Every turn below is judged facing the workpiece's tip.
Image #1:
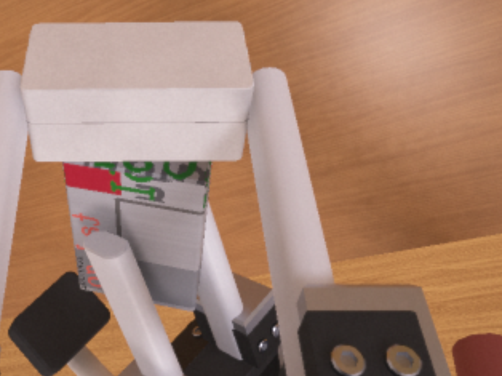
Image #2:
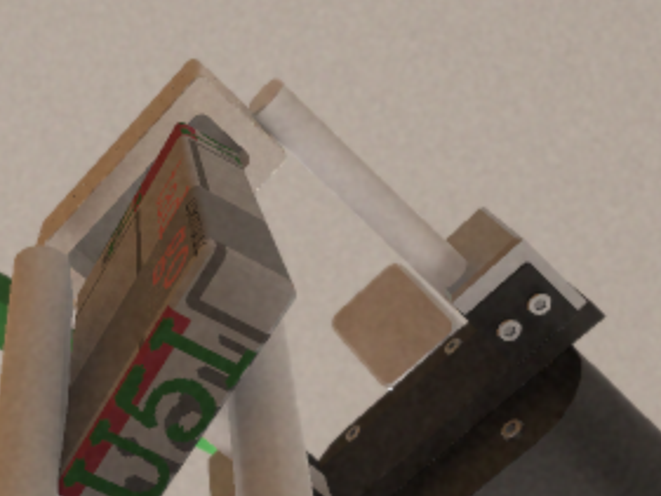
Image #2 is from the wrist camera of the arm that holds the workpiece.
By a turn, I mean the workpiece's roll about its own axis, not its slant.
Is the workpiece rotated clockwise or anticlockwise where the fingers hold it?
anticlockwise
